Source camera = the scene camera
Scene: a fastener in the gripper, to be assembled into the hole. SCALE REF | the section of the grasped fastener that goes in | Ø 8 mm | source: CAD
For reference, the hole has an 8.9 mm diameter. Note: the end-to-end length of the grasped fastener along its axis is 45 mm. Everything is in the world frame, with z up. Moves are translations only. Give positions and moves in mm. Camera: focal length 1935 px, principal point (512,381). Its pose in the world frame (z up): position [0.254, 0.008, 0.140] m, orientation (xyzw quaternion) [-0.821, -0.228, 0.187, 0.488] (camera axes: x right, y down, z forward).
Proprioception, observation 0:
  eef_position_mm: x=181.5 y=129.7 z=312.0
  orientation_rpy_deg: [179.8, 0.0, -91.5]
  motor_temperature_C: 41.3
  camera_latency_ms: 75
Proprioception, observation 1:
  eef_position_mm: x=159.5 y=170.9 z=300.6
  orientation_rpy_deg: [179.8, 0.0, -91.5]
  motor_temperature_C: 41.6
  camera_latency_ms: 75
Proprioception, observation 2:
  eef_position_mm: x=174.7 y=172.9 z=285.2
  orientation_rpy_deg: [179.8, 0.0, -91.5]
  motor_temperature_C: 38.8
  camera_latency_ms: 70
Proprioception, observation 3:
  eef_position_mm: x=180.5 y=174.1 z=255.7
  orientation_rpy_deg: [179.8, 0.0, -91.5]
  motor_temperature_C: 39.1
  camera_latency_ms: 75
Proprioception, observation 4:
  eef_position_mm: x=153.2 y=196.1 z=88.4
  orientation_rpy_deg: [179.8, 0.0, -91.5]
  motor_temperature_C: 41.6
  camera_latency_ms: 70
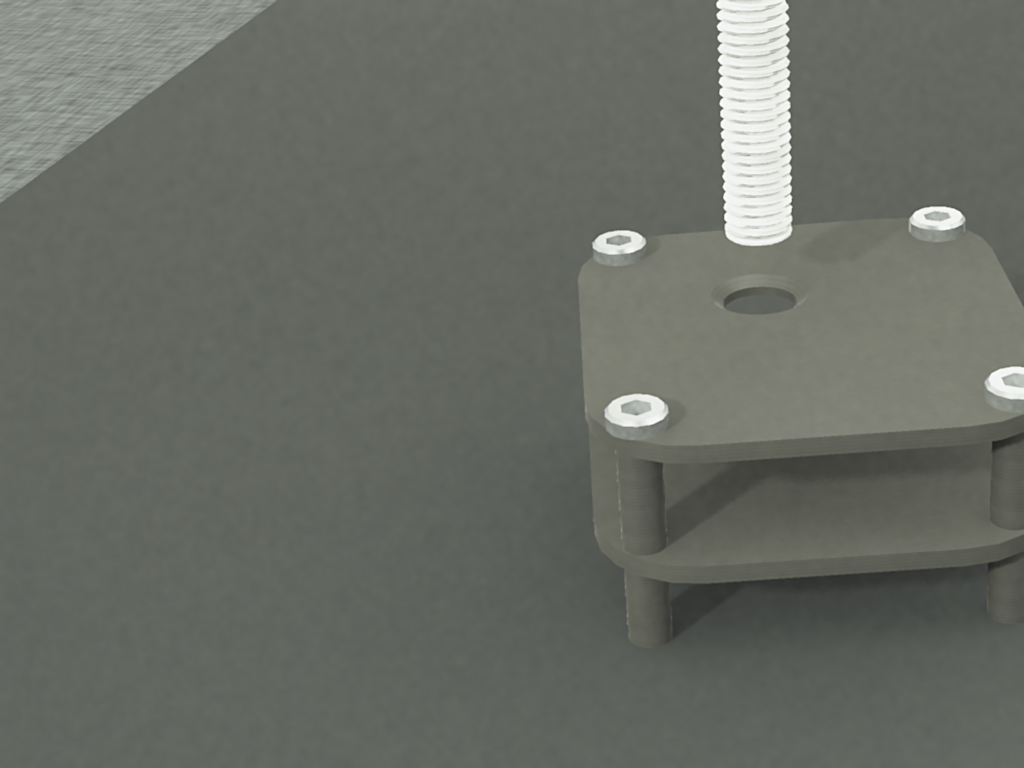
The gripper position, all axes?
x=153.2 y=196.1 z=88.4
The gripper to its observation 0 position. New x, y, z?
x=181.5 y=129.7 z=312.0
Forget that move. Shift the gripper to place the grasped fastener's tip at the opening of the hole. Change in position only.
x=-0.2 y=0.1 z=-7.9
